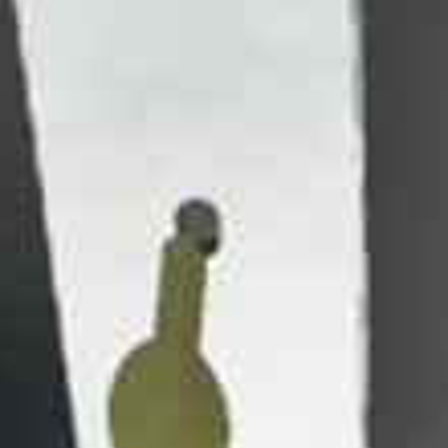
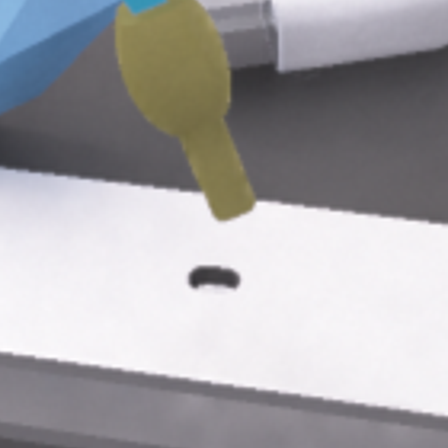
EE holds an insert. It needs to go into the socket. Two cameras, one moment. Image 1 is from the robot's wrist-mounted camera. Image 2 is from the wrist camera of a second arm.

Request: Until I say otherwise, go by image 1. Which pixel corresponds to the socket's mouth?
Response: (198, 229)
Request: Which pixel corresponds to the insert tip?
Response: (185, 254)
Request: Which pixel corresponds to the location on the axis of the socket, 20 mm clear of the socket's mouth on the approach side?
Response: (177, 327)
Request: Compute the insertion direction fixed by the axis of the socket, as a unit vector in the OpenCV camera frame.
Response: [0.00, -0.62, 0.78]
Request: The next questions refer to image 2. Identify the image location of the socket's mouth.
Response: (213, 279)
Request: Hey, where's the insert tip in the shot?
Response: (235, 209)
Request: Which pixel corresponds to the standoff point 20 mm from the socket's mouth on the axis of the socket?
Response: (203, 150)
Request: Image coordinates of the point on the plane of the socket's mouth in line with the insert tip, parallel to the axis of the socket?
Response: (239, 283)
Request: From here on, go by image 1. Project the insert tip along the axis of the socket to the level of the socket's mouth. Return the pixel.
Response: (197, 199)
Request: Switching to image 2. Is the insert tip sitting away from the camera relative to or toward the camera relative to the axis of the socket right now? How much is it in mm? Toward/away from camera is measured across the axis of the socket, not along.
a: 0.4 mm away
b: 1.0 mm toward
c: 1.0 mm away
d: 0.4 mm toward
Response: b
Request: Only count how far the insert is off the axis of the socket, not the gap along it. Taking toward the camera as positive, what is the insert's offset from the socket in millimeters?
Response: 1.0 mm
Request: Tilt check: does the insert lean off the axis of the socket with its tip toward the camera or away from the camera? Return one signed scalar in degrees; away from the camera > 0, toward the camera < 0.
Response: -4
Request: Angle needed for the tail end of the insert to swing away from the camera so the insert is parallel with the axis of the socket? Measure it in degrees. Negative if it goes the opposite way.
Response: -4
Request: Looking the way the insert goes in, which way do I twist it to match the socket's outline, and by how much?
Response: Clockwise, 23°
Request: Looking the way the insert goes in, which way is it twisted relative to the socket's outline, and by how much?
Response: Counterclockwise, 23°
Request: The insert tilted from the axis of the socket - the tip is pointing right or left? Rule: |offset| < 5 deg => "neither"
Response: right
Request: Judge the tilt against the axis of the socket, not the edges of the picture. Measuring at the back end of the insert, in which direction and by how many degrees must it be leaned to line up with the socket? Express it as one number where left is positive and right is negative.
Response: -16°
